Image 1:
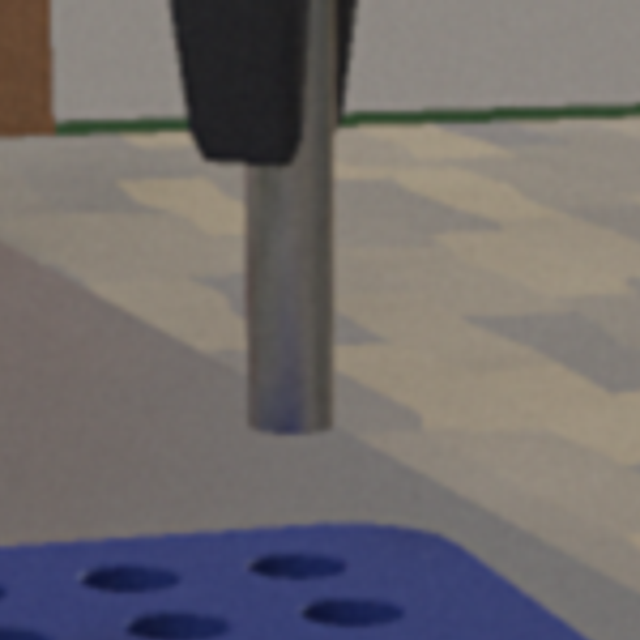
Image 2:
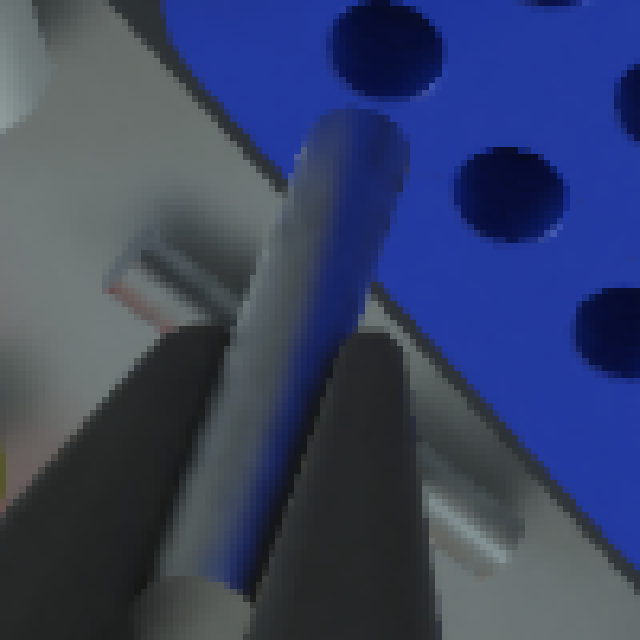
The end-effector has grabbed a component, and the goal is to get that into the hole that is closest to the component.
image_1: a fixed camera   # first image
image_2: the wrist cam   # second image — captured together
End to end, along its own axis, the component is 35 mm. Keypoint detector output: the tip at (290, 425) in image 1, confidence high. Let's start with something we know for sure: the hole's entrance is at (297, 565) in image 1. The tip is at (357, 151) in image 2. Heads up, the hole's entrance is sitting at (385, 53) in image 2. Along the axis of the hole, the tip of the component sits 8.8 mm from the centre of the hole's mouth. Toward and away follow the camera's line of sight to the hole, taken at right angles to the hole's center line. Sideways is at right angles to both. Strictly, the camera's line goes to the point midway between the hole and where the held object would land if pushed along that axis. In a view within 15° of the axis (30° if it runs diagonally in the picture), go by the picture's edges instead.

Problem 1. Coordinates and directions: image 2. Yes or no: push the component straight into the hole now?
Yes. It's lined up and straight, so guide it straight in.
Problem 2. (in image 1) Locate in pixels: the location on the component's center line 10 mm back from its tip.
(289, 260)
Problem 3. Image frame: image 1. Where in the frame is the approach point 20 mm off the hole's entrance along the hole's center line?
(295, 239)
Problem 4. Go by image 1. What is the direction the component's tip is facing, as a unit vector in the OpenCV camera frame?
[-0.04, 0.92, 0.38]
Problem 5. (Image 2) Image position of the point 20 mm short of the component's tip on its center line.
(272, 400)
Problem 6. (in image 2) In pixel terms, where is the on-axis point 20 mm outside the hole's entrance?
(308, 278)
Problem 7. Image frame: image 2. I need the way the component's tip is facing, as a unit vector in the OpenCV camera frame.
[0.01, -0.48, 0.88]
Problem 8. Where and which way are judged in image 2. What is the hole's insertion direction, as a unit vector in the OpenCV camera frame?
[0.01, -0.48, 0.88]
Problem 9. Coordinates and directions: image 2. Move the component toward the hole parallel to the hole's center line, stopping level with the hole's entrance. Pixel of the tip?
(389, 58)
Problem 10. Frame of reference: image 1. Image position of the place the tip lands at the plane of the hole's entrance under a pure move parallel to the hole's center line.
(291, 565)
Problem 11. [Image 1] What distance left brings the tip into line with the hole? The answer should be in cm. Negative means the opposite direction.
-0.03
